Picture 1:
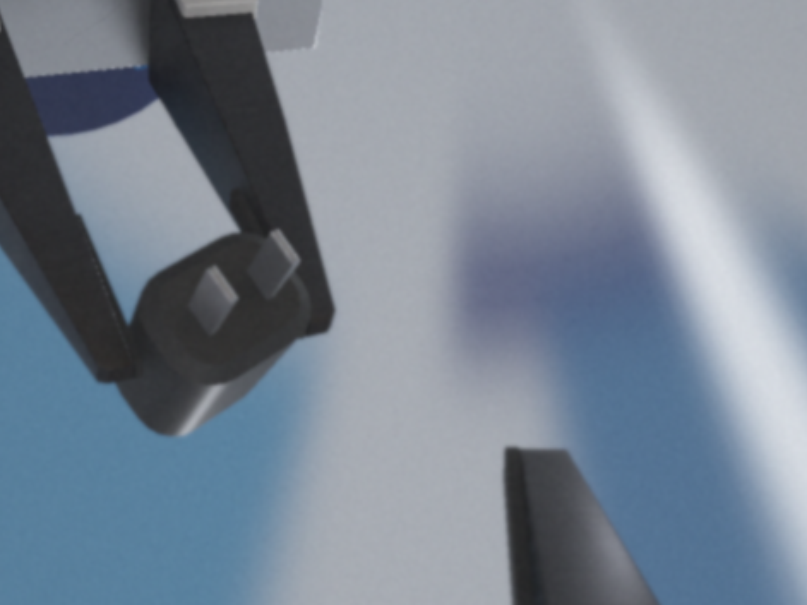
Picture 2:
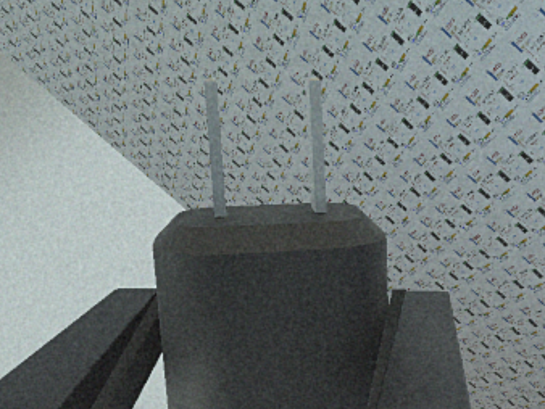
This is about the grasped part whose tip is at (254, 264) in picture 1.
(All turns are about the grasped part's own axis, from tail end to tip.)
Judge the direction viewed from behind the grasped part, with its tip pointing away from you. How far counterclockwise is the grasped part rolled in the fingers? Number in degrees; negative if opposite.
-18
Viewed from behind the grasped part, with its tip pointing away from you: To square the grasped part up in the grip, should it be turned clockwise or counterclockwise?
Counterclockwise
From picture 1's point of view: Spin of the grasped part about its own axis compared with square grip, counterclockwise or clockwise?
Counterclockwise
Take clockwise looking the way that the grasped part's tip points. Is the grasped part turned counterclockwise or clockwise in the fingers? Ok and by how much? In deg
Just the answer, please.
Clockwise, 18 degrees
